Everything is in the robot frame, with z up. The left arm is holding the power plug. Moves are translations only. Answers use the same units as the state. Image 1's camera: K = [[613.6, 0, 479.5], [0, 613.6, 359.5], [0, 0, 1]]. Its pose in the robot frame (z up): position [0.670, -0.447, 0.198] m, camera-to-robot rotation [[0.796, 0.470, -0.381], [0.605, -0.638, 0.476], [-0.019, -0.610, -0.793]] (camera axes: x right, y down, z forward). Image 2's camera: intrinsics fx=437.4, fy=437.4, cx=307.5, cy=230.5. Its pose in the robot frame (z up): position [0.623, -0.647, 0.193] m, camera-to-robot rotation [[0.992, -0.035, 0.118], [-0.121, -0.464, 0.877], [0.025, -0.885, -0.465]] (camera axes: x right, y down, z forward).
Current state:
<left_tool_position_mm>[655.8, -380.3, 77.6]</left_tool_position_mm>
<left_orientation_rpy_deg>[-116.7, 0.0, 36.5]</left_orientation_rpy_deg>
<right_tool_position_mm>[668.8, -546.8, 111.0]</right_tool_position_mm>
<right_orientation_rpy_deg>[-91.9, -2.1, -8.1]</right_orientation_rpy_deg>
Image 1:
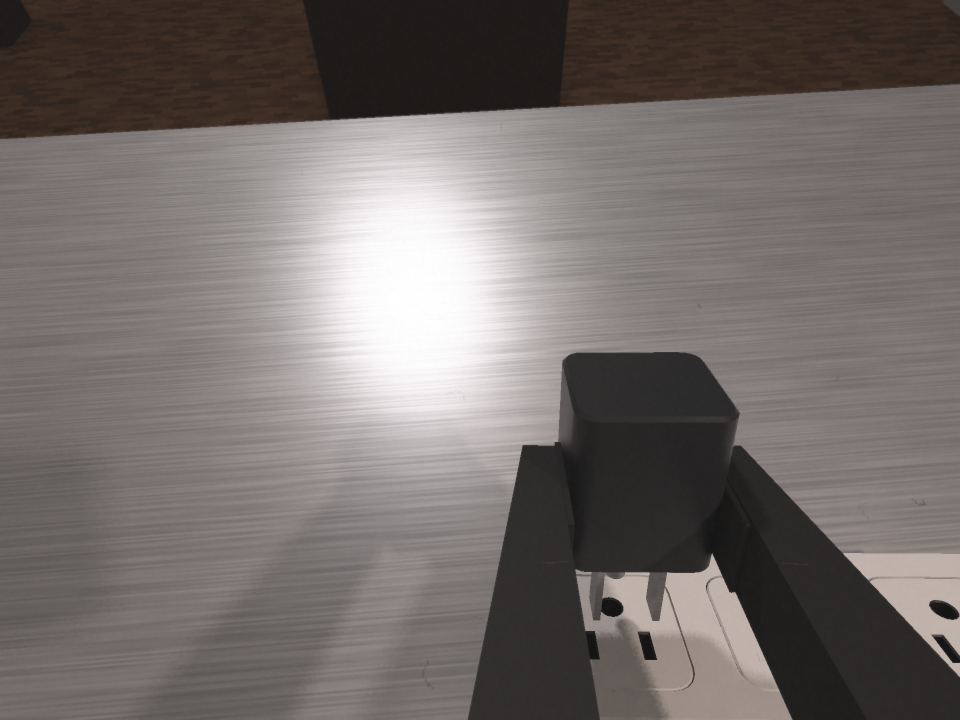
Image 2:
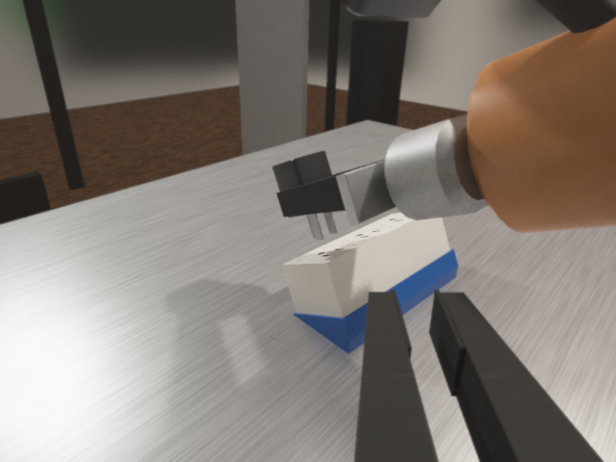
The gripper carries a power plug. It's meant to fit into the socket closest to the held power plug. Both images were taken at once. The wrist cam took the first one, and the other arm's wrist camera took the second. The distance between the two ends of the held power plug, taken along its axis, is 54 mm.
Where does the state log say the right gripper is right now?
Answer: [668.8, -546.8, 111.0]
